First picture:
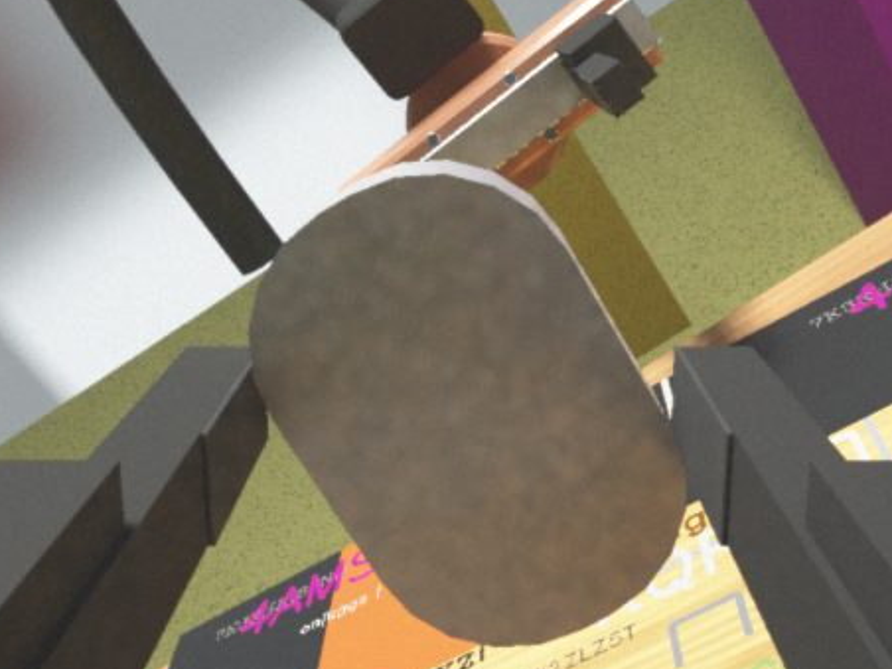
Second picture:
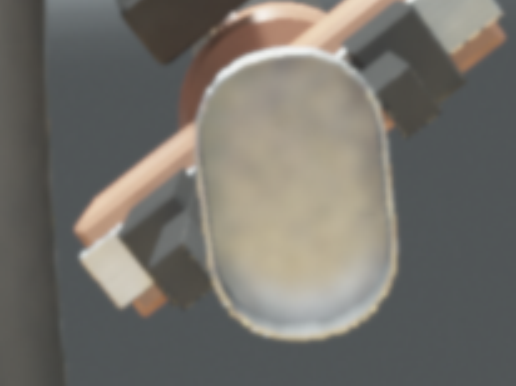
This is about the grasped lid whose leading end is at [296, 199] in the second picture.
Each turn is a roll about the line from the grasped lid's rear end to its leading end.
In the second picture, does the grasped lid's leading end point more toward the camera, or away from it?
Toward
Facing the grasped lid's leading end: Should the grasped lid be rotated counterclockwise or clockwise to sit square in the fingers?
Counterclockwise
